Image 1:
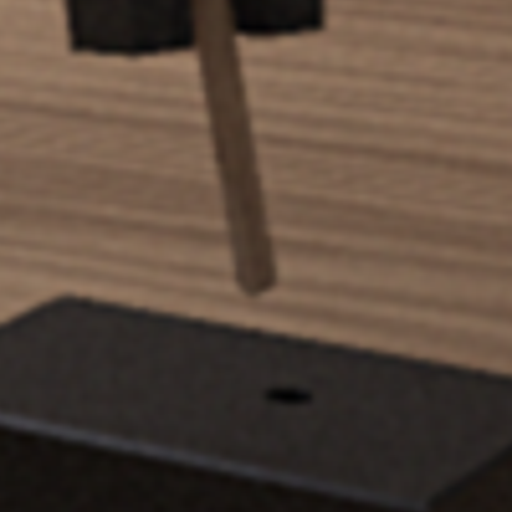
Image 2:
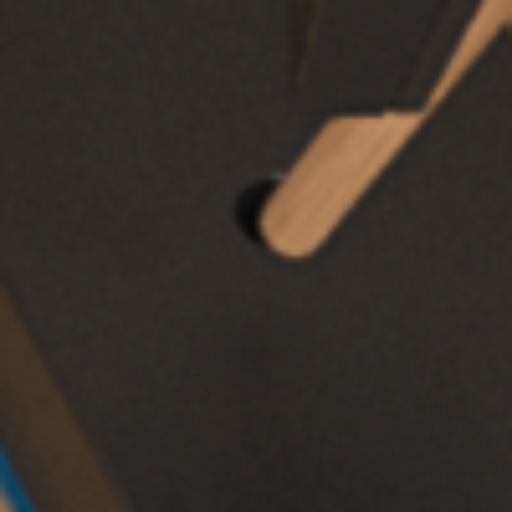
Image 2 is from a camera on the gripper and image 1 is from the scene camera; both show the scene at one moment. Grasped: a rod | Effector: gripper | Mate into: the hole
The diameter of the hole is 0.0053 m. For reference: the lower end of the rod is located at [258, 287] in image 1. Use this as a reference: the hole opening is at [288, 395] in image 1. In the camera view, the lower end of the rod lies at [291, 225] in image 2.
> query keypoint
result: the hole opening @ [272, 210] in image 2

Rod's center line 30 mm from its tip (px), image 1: [213, 29]
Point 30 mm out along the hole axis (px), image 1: [294, 130]
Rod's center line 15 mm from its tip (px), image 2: [365, 132]
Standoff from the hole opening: 11 mm
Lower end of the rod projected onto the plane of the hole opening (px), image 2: [272, 291]
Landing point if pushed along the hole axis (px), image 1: [256, 379]
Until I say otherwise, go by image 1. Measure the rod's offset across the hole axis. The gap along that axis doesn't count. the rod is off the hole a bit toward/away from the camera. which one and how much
away, 5 mm
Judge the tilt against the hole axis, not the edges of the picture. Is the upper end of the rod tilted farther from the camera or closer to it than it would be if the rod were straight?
closer
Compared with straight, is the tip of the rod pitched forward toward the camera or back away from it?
The tip is pitched back away from the camera.
